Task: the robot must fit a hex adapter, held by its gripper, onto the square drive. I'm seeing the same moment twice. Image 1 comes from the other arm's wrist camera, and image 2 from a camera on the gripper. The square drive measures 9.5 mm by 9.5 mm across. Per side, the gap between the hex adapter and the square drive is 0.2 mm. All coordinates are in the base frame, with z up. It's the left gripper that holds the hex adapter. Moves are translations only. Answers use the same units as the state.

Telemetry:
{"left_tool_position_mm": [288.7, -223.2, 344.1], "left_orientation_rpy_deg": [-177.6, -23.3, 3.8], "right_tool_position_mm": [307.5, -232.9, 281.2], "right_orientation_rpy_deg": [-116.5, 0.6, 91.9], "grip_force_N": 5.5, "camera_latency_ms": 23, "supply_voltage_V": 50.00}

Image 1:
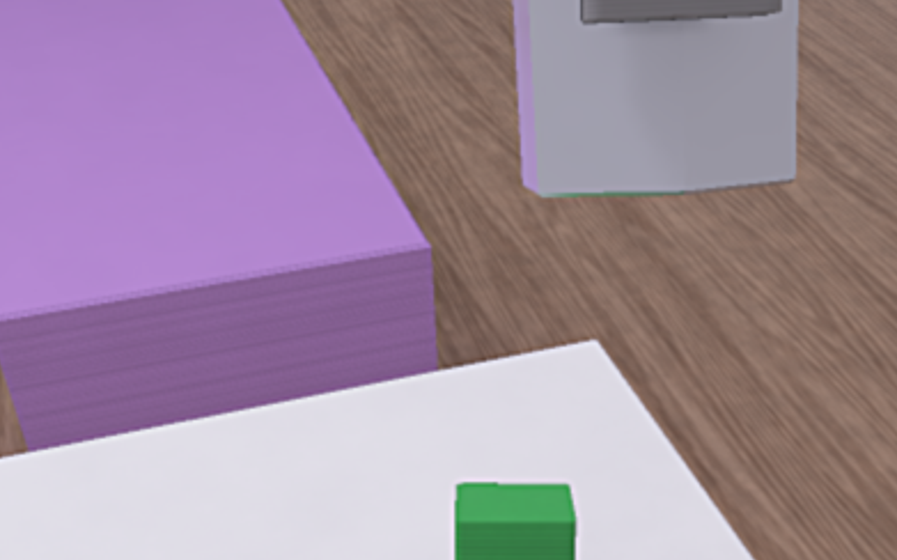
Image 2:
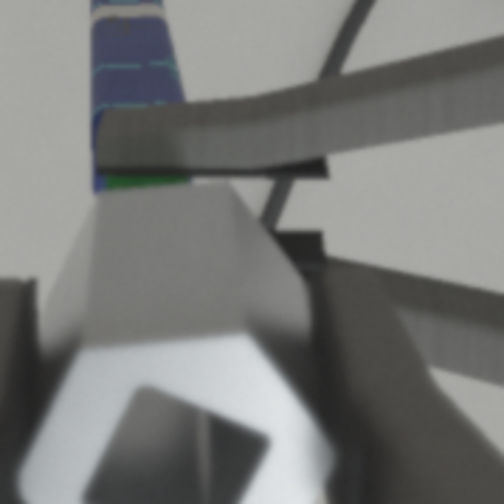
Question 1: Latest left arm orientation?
[-177.6, -23.3, 3.8]

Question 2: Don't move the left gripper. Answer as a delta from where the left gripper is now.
[0.0, 0.0, 0.0]
